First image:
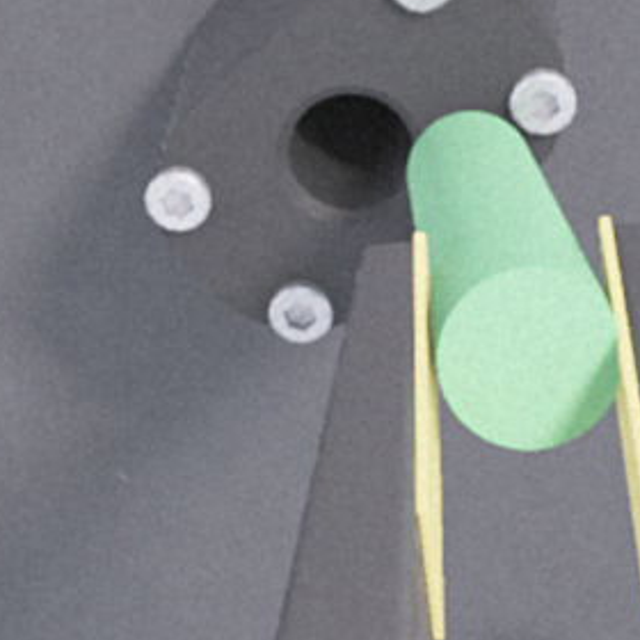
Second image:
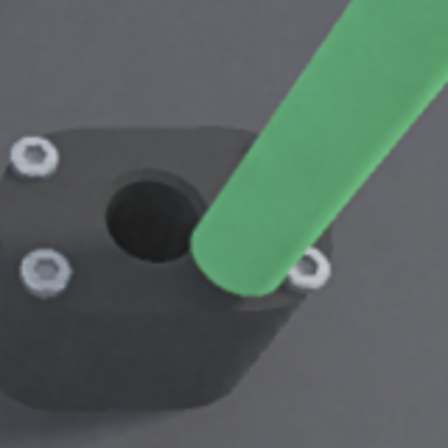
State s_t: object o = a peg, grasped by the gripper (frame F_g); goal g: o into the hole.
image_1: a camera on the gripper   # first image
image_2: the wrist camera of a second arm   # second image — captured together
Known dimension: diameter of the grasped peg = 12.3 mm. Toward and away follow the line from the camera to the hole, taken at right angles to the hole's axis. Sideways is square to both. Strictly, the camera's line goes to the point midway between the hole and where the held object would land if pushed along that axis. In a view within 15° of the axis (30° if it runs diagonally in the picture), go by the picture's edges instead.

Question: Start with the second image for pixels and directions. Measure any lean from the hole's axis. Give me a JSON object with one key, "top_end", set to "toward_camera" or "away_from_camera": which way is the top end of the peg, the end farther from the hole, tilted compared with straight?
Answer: {"top_end": "away_from_camera"}
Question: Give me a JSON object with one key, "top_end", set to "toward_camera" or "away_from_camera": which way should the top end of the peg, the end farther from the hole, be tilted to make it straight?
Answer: {"top_end": "toward_camera"}
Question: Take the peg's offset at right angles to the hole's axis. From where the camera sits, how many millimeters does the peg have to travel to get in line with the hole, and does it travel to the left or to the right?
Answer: 11.7 mm, to the left
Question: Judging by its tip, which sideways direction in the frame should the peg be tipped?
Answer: Right
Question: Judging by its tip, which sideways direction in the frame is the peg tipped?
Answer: Left
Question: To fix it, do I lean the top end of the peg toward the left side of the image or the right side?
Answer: Left side
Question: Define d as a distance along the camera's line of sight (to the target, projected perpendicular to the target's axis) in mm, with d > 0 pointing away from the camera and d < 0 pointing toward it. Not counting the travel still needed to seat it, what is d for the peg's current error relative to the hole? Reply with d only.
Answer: -2.4
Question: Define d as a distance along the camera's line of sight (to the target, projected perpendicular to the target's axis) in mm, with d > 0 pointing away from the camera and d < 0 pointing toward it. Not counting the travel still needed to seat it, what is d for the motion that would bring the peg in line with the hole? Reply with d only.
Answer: 2.4
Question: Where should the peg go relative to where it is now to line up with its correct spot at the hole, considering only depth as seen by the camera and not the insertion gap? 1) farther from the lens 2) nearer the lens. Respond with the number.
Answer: 1
